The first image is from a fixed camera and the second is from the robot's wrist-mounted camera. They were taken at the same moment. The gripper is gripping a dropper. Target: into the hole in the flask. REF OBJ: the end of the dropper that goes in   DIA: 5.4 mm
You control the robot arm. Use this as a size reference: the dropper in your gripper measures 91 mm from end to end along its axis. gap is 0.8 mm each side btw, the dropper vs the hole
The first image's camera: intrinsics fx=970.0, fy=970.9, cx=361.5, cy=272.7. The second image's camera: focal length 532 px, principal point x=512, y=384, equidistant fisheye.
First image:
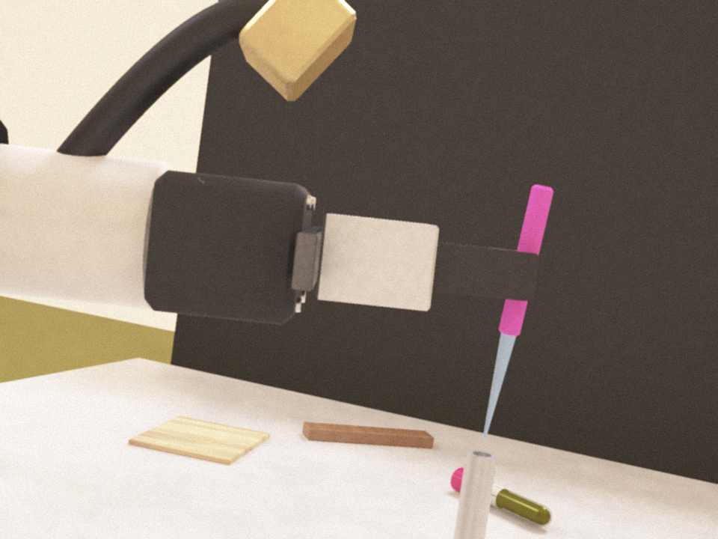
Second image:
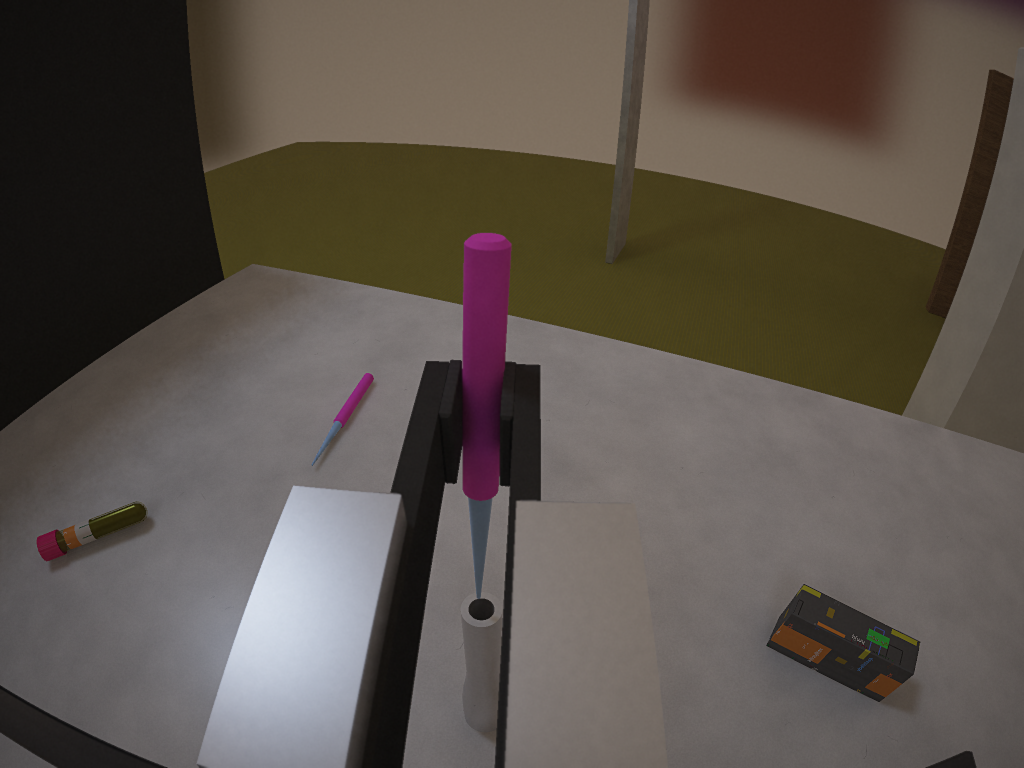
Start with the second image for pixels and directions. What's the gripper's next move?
Swing the dropper's upper end 4 degrees toward the camera, pivoting on its tip. Shift the dropper 1 mm right. Then guide it straight in.
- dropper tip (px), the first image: x=484, y=436
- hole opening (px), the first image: x=482, y=454
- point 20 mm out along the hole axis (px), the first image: x=490, y=399
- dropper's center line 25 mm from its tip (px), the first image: x=500, y=369
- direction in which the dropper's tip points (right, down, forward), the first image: [-0.21, 0.97, 0.09]
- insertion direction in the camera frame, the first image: [-0.14, 0.99, 0.07]
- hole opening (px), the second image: x=481, y=609
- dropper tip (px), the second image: x=478, y=597
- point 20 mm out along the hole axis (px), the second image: x=480, y=567
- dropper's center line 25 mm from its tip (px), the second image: x=479, y=532
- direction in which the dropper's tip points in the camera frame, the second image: [-0.05, 0.85, 0.52]
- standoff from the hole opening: 6 mm
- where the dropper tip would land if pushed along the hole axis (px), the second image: x=479, y=609
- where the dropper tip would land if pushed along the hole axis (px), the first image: x=481, y=453
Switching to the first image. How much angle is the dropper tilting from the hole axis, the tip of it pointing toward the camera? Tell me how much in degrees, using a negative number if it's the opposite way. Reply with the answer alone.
0
